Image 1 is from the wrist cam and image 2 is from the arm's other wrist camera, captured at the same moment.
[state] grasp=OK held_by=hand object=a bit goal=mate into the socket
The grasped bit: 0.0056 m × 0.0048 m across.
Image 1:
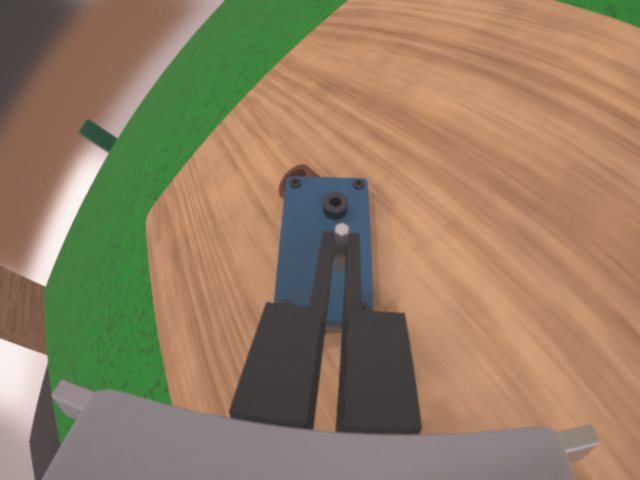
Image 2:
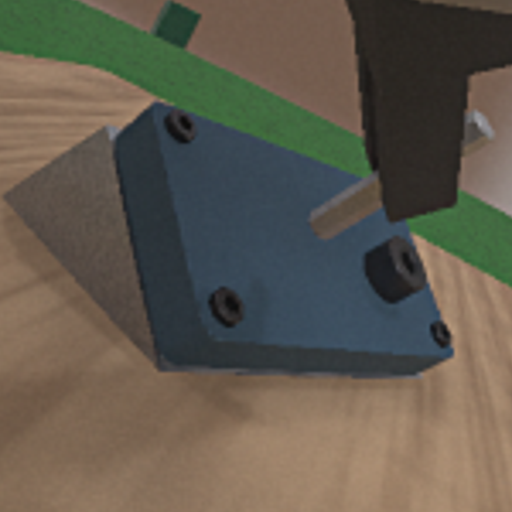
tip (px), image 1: (338, 268)
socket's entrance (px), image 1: (335, 201)
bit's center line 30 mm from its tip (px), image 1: (341, 234)
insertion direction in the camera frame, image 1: [0.01, 0.48, 0.88]
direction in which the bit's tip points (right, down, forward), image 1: [0.01, 0.48, 0.88]
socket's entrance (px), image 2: (409, 261)
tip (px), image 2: (317, 227)
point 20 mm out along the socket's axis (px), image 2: (488, 218)
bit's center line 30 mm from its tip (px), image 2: (462, 138)
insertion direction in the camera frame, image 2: [-0.80, 0.42, 0.43]
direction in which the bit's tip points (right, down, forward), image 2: [-0.80, 0.42, 0.43]
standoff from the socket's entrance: 4.5 mm
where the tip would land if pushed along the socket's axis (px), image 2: (298, 239)
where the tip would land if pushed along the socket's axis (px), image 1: (338, 272)
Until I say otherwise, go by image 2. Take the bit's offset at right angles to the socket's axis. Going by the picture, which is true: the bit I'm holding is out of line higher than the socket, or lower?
higher
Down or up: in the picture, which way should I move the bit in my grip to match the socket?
down
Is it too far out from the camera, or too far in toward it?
Too far in toward the camera, 36.0 mm.
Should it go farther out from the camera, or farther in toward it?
Farther out from the camera, 36.0 mm.
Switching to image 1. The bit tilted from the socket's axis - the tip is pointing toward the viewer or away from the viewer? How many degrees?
0 deg
